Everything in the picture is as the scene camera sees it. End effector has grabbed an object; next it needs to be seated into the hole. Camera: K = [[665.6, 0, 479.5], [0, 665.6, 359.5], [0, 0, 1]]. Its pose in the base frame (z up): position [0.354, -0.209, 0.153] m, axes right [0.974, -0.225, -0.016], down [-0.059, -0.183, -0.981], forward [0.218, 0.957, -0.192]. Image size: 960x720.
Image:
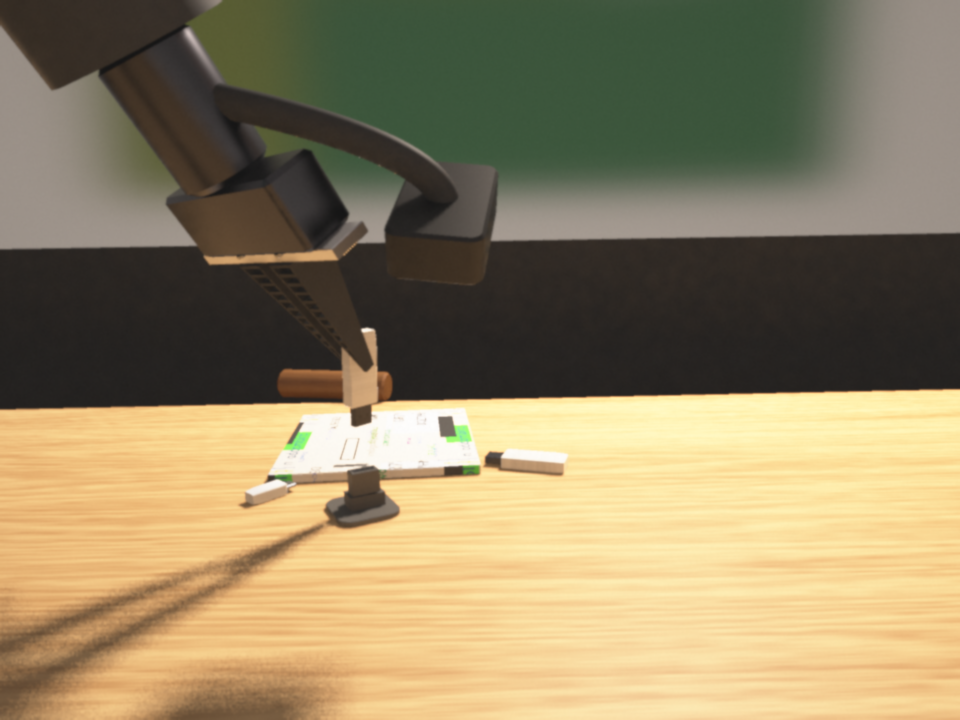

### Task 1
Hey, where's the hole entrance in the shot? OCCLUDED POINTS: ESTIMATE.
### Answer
(363, 469)
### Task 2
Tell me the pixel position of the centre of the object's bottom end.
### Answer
(361, 424)
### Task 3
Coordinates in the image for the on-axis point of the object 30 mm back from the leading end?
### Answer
(359, 372)
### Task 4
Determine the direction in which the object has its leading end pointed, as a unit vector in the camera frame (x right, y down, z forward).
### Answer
[-0.01, 0.98, 0.22]
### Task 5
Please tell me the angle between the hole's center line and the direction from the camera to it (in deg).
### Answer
70°
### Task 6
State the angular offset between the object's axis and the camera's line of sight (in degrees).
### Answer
72°
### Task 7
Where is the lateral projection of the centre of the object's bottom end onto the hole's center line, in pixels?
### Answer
(361, 429)
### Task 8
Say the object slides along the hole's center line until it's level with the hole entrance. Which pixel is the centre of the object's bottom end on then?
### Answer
(363, 463)
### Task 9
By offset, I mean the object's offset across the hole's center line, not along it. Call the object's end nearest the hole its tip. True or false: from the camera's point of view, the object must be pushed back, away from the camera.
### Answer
False
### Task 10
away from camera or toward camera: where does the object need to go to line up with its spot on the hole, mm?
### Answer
toward camera, 9.0 mm
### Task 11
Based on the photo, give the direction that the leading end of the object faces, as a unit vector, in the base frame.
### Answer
[-0.02, 0.03, -1.00]
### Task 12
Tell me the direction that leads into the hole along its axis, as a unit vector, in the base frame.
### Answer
[0.00, 0.00, -1.00]
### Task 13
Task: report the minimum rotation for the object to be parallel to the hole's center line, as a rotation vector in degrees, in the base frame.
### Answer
[-2, -1, 0]
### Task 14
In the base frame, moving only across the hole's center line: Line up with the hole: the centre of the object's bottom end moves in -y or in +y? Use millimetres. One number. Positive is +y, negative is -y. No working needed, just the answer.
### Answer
-9.0
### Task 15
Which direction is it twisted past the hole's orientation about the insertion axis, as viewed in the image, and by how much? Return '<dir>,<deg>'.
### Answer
counterclockwise,20
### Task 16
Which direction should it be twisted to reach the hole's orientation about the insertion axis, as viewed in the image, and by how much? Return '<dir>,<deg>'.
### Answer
clockwise,20
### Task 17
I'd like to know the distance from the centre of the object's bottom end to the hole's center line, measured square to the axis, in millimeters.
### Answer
9.0 mm
